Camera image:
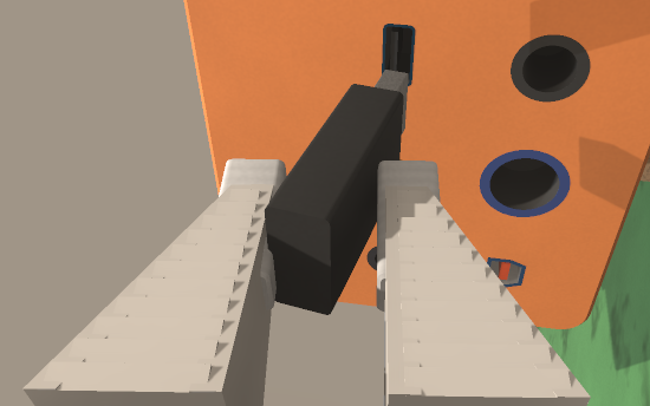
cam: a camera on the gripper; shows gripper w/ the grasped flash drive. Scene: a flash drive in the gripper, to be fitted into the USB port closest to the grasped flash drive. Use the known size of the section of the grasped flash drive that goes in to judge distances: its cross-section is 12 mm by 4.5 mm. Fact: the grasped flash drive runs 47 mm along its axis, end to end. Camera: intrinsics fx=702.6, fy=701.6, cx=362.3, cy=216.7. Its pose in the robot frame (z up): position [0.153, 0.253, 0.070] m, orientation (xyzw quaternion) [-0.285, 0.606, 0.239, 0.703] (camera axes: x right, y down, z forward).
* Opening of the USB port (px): (397,56)
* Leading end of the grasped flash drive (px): (395,99)
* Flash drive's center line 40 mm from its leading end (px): (318,230)
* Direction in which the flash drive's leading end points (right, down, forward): [0.31, -0.60, 0.74]
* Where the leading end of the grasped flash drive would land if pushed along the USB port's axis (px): (402,66)
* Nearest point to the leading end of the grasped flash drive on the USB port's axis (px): (390,89)
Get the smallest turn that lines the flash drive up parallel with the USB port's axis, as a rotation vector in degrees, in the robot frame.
[0, -10, -4]
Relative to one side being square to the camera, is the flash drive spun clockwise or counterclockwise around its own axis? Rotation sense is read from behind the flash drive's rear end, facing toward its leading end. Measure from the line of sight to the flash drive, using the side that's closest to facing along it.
Counterclockwise
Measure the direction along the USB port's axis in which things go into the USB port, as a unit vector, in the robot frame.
[1.00, 0.00, 0.00]
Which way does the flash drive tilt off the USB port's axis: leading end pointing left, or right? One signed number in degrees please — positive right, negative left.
10
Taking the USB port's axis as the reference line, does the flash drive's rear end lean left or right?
Left
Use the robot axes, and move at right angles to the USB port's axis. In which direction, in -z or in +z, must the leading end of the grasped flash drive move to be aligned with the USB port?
+z
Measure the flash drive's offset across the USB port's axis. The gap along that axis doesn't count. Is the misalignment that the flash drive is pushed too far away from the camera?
Yes
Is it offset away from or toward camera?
Away
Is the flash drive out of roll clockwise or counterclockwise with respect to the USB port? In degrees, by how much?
0°
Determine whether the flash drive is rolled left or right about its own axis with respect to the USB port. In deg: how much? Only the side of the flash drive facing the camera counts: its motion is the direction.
0°
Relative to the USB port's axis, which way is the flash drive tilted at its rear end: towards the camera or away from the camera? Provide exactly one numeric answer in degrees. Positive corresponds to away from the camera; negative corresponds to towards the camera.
-3
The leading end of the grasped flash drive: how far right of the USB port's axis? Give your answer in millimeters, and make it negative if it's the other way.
1.3
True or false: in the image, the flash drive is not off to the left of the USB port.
True
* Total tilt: 11°
